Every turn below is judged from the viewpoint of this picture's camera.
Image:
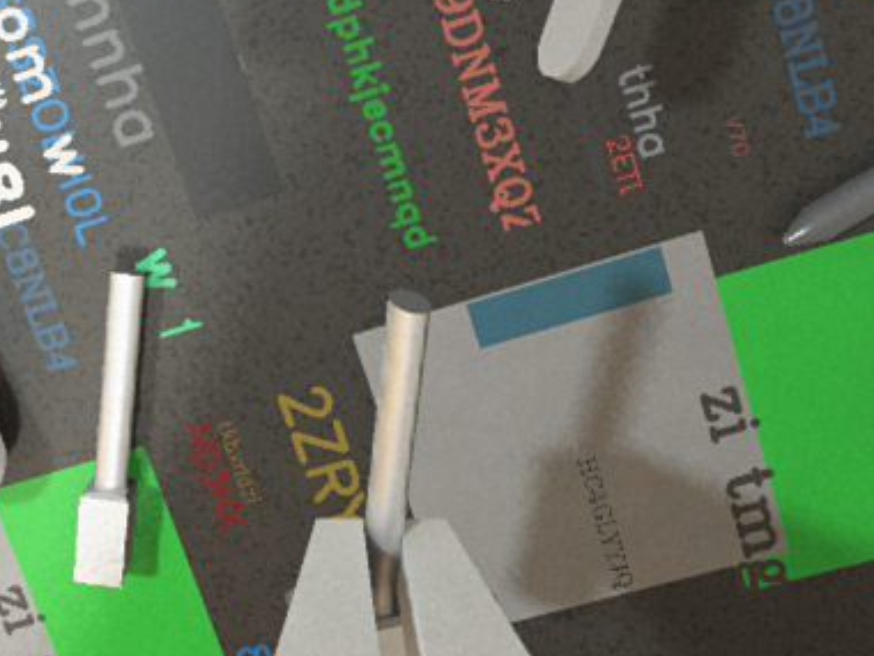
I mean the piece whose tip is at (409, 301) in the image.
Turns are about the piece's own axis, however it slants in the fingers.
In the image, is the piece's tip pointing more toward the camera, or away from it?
Toward

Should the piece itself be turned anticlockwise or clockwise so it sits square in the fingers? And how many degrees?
Clockwise, 17°
